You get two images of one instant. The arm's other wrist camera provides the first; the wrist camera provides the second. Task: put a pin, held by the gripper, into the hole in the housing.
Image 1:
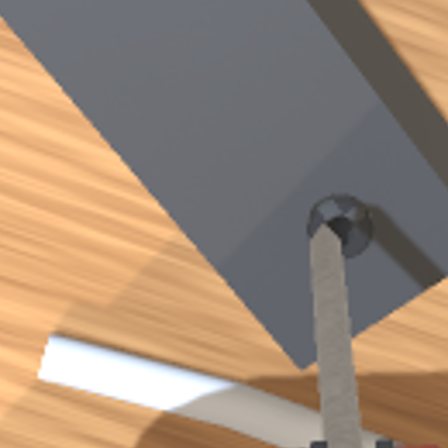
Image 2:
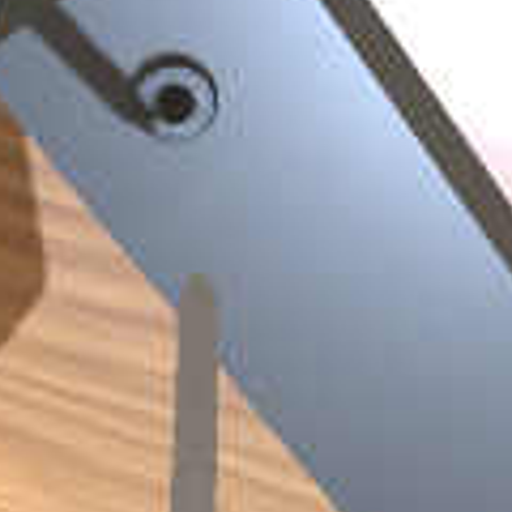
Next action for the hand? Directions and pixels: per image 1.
Swing the pin's rear end 2° left, pivoting on its tip. Move the pin 1.7 mm right and 7.2 mm away from the camera. Then push it straight in.
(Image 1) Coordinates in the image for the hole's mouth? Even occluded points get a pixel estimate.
[340, 231]
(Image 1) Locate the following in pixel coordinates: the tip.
[323, 226]
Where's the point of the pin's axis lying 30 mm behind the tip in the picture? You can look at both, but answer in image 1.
[336, 376]
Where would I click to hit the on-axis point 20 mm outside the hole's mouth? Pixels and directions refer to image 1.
[341, 315]
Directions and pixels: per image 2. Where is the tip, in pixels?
[199, 270]
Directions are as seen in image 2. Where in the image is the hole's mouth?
[174, 104]
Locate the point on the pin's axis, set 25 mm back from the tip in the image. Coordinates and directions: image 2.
[194, 446]
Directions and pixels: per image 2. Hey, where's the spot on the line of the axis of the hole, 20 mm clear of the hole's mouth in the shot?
[178, 214]
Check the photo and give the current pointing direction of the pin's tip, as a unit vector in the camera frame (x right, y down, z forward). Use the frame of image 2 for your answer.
[0.01, -0.57, 0.82]
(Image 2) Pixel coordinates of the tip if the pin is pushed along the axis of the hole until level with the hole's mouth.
[194, 185]
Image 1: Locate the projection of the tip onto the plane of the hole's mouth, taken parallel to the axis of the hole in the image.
[323, 168]
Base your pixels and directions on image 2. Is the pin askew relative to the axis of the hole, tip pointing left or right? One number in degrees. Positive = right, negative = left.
2
